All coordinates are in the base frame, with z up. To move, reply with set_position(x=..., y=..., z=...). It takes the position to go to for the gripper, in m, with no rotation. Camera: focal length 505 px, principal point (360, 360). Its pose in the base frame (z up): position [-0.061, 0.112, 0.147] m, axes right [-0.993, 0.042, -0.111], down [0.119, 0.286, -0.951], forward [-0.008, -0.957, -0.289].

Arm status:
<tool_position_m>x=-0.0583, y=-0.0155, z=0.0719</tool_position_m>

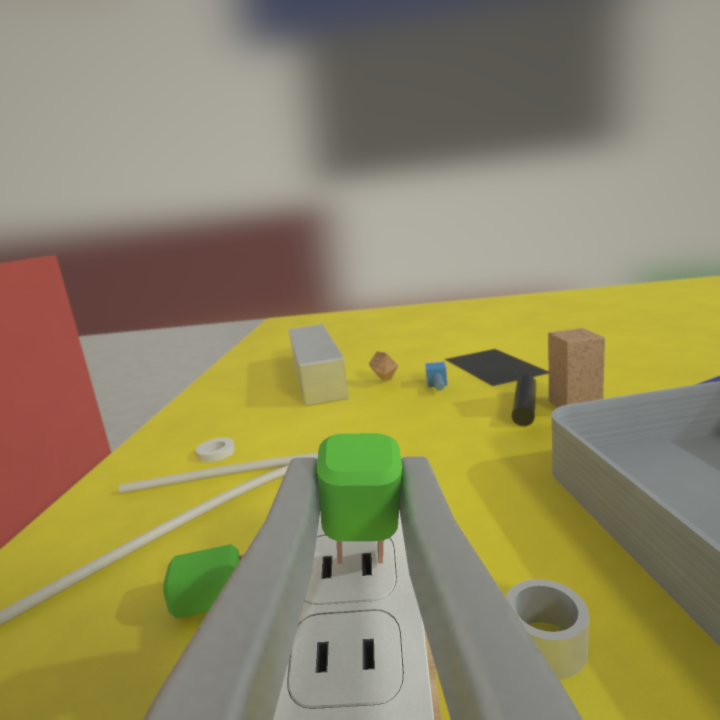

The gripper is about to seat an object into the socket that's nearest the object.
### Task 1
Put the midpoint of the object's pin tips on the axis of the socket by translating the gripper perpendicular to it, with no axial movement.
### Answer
set_position(x=-0.0537, y=-0.0140, z=0.0714)
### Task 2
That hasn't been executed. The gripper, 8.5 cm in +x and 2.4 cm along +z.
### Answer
set_position(x=0.0267, y=-0.0155, z=0.0959)
